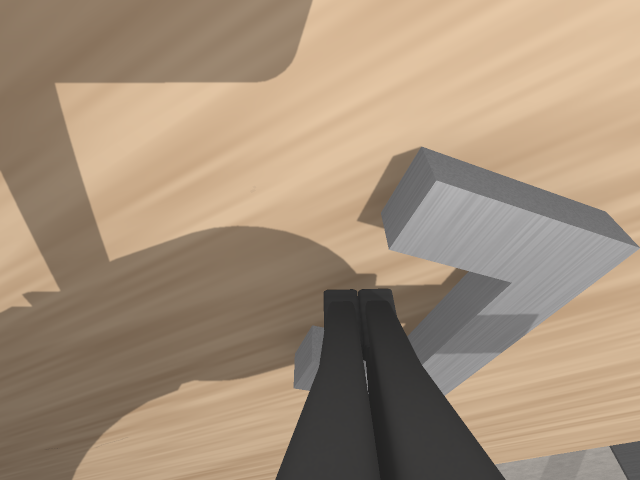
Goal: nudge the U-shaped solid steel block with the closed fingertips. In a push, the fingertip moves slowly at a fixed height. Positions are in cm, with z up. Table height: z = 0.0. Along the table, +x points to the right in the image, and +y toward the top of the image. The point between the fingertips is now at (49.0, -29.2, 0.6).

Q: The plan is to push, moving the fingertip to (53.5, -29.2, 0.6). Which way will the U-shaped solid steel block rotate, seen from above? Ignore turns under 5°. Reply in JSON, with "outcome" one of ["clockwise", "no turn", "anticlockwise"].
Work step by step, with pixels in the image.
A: The push goes from (356, 297) to (525, 294).
In the image, it goes mostly right.
The center of mass is at (441, 317).
The push's line passes above the center of mass.
Pushing right, above the center of mass, turns it clockwise.
Answer: {"outcome": "clockwise"}

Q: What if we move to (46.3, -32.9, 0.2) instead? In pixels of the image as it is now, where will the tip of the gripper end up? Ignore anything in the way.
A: (272, 357)

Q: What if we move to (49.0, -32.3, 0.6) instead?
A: (350, 357)
